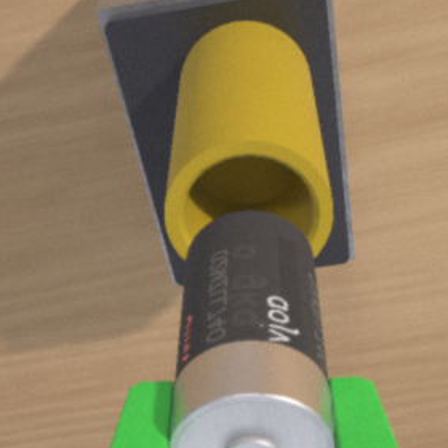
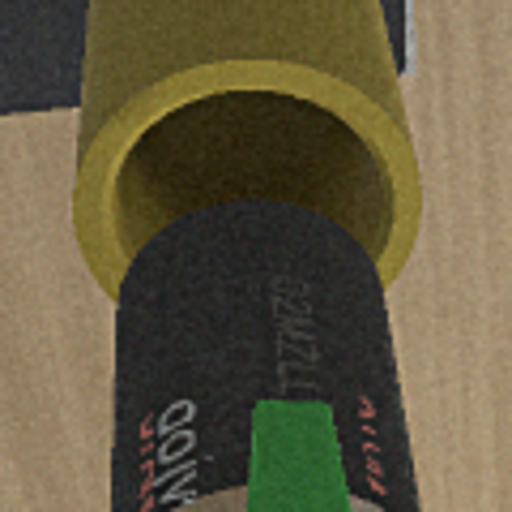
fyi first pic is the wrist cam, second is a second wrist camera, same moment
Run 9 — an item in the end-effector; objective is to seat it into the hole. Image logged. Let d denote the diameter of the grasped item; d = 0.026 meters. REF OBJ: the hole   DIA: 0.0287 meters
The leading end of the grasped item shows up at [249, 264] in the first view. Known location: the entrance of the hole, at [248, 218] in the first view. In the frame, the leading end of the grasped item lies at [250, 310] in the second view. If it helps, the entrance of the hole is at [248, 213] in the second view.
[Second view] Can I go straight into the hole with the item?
Yes. It's lined up and straight, so guide it straight in.
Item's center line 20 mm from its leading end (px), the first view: [250, 328]
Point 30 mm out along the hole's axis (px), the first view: [251, 304]
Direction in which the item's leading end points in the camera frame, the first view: [0.00, -0.67, 0.74]
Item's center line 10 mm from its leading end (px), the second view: [255, 376]
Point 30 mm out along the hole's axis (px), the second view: [261, 402]
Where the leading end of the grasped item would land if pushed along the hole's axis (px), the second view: [244, 213]
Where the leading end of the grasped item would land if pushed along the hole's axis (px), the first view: [248, 219]
